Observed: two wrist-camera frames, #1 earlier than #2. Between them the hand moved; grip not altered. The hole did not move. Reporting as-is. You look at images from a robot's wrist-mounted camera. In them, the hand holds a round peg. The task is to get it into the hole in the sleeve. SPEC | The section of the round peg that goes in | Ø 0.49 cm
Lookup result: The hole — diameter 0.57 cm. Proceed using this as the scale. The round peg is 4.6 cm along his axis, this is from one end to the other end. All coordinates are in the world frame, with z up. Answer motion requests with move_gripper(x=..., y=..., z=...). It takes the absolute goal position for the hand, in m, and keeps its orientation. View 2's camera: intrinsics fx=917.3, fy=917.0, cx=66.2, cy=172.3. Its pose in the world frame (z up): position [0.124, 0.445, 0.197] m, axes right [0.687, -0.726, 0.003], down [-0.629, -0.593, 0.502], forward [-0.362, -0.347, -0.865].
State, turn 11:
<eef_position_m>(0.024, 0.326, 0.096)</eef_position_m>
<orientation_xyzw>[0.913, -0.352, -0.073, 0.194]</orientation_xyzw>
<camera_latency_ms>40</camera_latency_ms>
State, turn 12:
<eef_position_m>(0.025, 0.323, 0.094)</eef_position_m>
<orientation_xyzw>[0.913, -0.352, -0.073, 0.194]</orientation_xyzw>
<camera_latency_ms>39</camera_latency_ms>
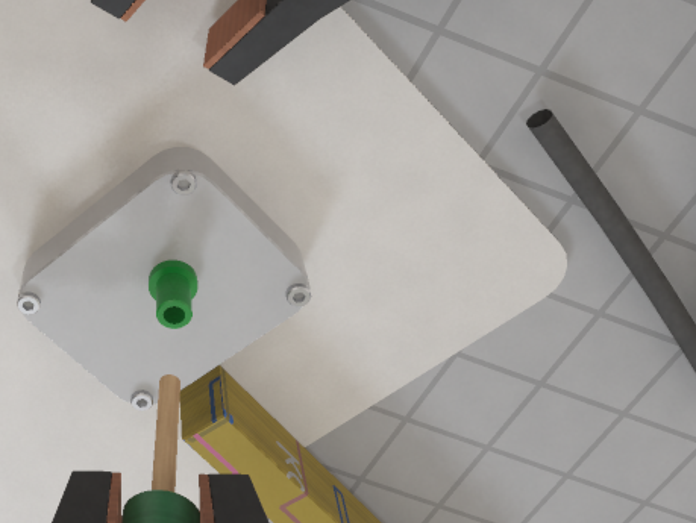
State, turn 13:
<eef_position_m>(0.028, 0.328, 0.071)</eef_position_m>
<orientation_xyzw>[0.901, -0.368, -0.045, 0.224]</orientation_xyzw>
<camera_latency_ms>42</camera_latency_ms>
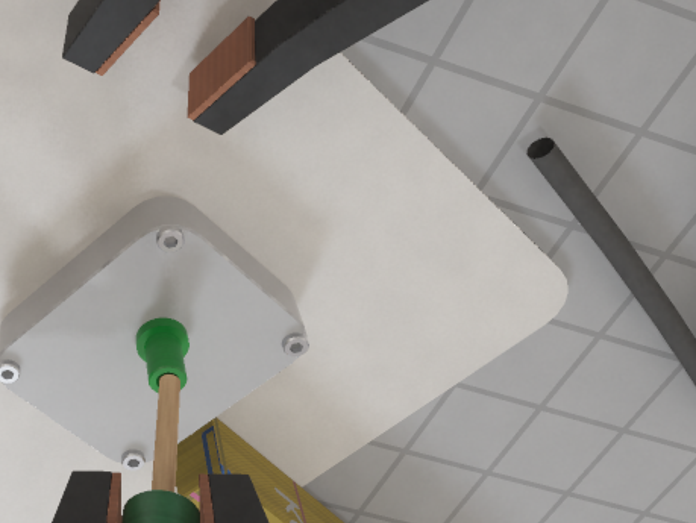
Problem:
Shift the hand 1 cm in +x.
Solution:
move_gripper(x=0.038, y=0.328, z=0.071)
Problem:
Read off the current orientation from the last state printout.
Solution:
[0.901, -0.368, -0.045, 0.224]
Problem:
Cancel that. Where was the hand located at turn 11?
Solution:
(0.024, 0.326, 0.096)
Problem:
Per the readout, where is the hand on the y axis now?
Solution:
0.328 m
